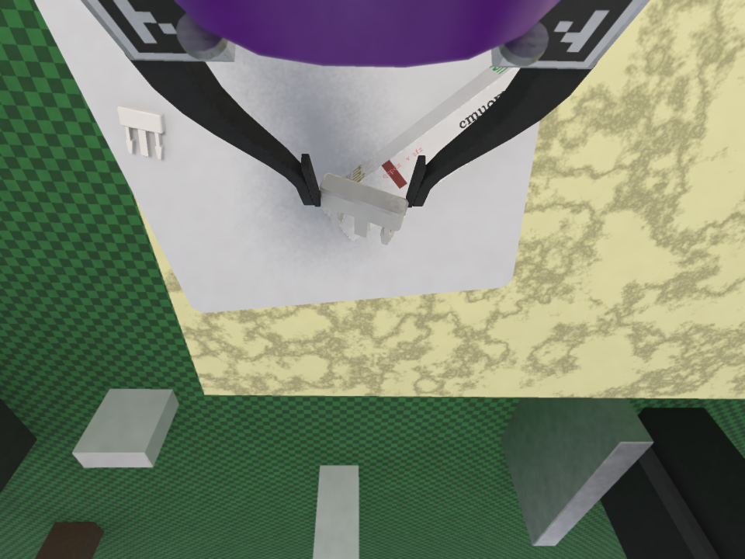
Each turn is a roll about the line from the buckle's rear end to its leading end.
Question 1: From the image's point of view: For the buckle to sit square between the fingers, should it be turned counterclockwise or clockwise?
counterclockwise
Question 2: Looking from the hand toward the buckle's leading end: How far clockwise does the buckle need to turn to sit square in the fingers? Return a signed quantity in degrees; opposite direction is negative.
-19
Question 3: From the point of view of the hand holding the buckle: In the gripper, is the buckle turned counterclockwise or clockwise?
clockwise
